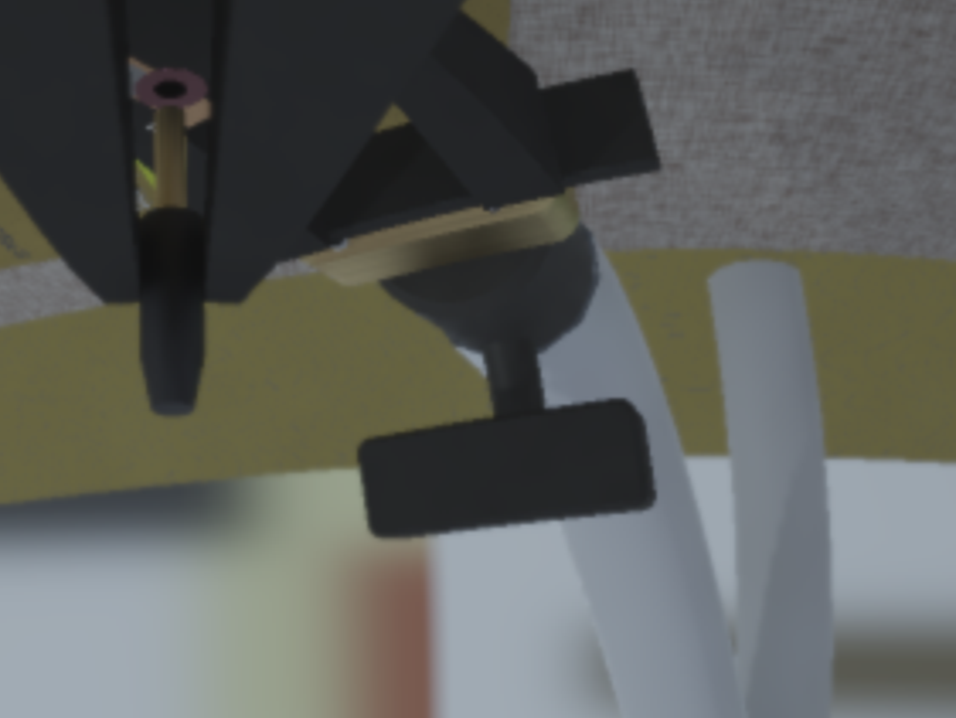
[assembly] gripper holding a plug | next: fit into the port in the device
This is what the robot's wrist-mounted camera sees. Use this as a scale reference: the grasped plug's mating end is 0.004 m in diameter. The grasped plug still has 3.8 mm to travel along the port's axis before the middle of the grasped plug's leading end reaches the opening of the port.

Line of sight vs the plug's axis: 54.0°

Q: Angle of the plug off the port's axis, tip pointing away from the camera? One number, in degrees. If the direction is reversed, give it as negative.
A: 0.0
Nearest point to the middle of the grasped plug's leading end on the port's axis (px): x=170, y=110
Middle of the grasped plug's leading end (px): x=170, y=110

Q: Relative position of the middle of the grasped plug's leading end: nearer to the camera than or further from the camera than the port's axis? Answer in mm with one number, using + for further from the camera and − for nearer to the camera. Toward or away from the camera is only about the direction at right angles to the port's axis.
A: 0
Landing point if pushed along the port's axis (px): x=170, y=89
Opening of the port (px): x=170, y=89
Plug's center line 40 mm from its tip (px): x=172, y=378
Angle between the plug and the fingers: 90.0°
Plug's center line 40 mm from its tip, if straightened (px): x=172, y=378
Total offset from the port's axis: 0 mm
